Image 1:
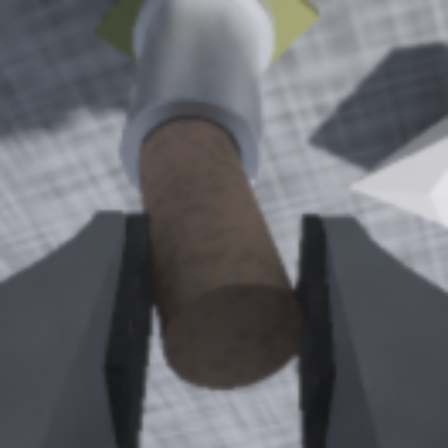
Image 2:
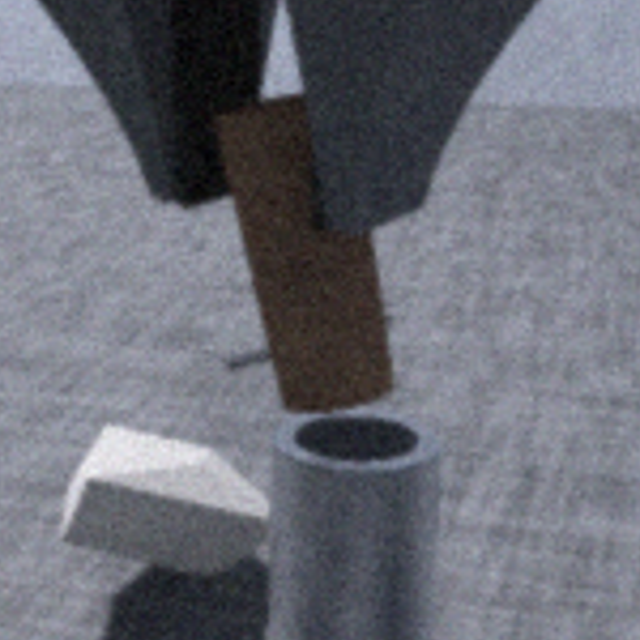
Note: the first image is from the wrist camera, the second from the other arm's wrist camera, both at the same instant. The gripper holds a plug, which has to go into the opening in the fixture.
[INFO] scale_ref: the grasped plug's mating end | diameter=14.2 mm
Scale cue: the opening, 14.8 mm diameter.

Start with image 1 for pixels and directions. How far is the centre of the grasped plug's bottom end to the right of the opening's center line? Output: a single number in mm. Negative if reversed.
-0.4

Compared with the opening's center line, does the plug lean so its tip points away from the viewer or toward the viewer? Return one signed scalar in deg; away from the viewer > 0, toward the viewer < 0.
5

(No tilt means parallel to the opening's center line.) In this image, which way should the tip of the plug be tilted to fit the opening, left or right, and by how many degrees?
Right, 11 degrees

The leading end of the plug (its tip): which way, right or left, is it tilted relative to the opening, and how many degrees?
Left, 11°

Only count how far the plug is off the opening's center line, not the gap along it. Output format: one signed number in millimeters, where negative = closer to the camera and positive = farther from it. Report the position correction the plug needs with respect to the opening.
4.0

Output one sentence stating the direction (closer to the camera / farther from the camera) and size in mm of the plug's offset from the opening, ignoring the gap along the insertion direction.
The plug is 4.0 mm closer to the camera.
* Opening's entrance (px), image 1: (190, 158)
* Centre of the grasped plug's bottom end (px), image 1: (186, 163)
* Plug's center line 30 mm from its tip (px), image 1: (228, 314)
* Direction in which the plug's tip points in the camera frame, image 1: [-0.24, -0.69, 0.68]
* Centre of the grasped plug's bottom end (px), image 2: (338, 394)
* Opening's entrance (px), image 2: (356, 437)
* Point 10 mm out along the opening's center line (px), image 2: (358, 357)
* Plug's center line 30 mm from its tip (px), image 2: (287, 135)
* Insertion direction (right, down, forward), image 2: [0.00, 0.95, 0.31]
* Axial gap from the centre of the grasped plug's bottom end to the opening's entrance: 6.6 mm
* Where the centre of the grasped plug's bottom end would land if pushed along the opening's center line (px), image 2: (337, 447)
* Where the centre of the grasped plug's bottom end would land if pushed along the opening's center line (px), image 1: (189, 135)

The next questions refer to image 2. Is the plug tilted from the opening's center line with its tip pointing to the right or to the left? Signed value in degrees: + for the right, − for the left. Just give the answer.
12
